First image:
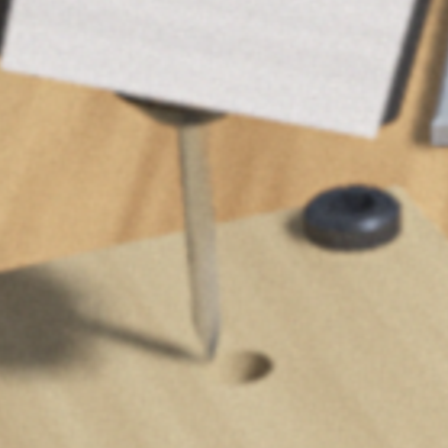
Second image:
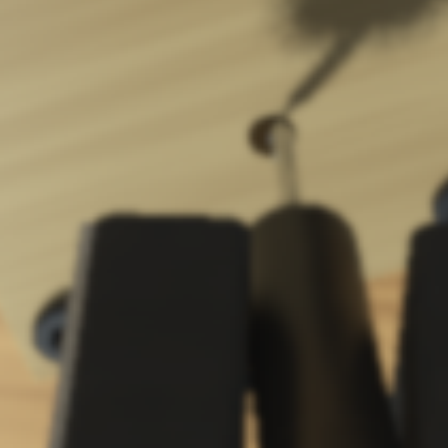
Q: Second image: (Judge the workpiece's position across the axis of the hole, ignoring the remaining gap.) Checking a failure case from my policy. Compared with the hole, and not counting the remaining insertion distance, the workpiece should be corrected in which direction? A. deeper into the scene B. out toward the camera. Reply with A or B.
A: A
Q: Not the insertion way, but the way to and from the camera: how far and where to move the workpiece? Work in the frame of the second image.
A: 1.6 mm farther from the camera
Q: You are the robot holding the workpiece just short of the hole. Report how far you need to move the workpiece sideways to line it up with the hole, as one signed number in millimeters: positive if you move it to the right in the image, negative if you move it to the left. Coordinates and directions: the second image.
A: -0.8 mm
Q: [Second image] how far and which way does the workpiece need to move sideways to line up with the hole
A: 0.8 mm left
